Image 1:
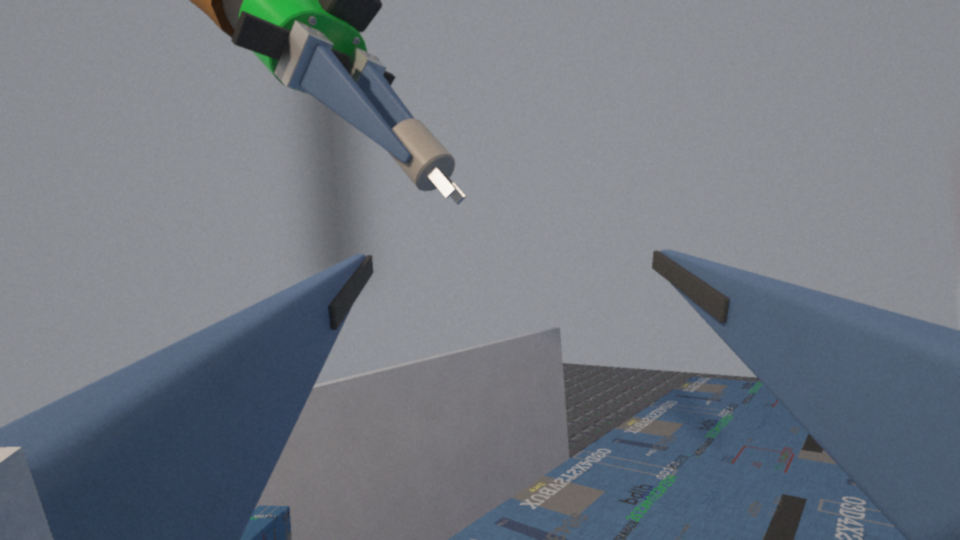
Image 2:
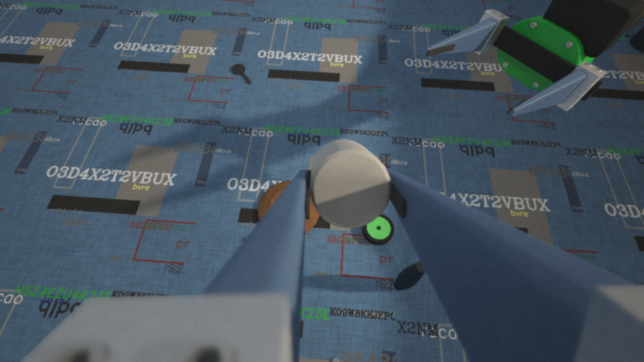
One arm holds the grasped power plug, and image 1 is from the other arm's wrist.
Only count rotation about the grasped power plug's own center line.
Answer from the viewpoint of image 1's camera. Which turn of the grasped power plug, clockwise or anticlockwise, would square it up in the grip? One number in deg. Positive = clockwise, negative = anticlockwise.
-15
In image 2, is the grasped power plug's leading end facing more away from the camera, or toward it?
away
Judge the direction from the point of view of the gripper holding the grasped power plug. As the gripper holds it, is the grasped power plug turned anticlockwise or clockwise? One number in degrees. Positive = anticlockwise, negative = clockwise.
15
